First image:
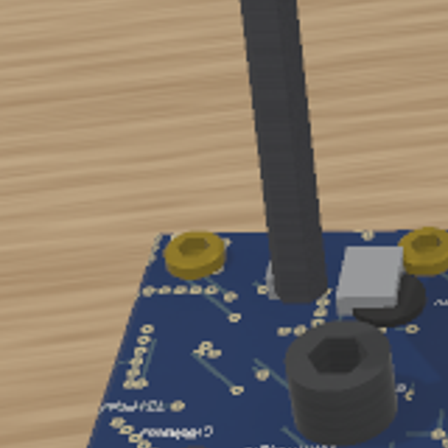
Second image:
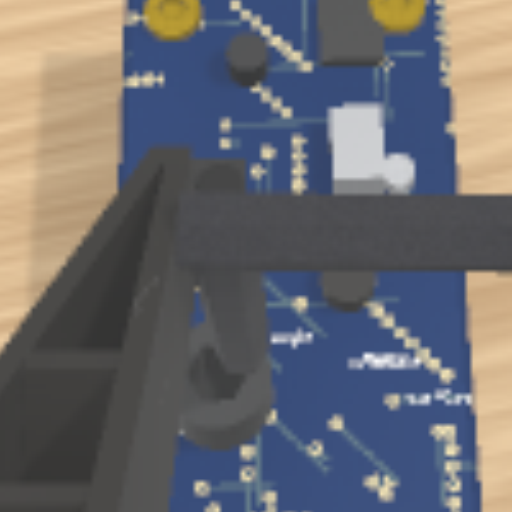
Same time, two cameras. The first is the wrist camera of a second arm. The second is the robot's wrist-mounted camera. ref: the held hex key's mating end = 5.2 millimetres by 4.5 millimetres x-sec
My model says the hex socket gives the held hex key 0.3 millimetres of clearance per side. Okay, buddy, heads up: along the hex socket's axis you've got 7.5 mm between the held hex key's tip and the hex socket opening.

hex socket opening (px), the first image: (337, 354)
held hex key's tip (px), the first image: (301, 294)
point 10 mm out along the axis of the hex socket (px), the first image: (325, 275)
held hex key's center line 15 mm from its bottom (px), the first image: (285, 151)
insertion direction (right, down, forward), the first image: [0.01, 0.83, 0.55]
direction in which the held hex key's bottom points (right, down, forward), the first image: [0.03, 0.93, 0.38]
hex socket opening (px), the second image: (217, 373)
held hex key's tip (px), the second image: (242, 347)
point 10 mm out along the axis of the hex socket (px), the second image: (212, 337)
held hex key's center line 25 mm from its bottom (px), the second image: (234, 307)
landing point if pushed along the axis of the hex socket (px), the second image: (245, 374)
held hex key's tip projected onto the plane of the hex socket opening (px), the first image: (311, 353)
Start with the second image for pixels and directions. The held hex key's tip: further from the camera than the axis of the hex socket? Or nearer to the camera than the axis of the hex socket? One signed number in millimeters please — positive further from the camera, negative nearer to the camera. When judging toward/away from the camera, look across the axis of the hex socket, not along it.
-0.6
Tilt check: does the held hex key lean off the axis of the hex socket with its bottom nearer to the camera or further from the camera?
further
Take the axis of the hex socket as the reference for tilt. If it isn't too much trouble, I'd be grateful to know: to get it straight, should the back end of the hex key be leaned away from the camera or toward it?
Away
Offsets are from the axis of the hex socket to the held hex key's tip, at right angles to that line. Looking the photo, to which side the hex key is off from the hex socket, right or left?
Right
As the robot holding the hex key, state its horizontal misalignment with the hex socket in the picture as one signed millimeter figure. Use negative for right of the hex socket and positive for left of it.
-2.5 mm
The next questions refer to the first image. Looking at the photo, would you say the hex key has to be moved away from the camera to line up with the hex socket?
No
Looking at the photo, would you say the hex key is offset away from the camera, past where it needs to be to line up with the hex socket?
Yes
